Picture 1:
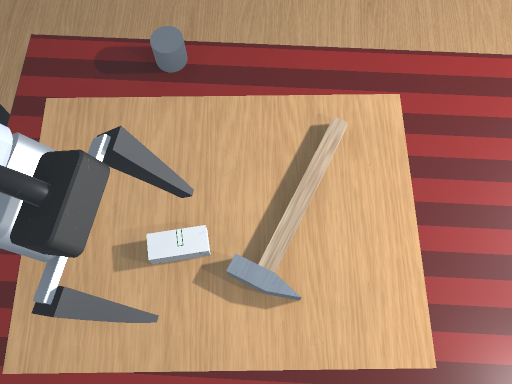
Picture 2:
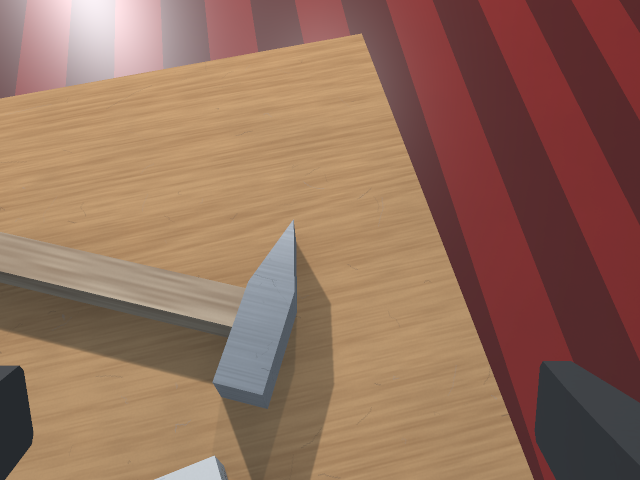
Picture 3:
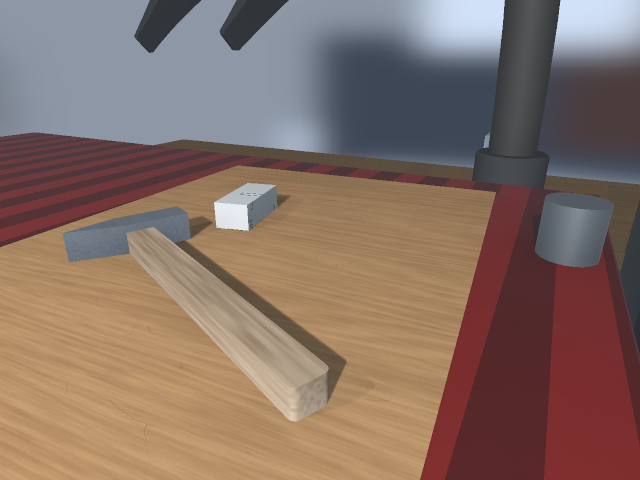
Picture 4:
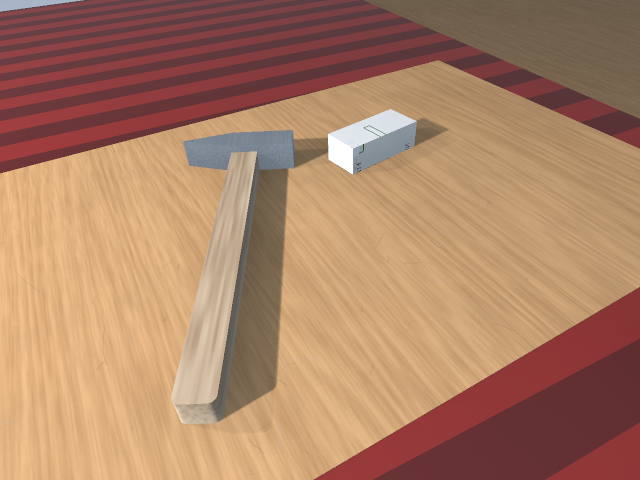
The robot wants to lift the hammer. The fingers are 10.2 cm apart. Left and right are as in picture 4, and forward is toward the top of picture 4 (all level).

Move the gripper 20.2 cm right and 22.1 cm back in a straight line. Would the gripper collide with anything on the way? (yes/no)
no
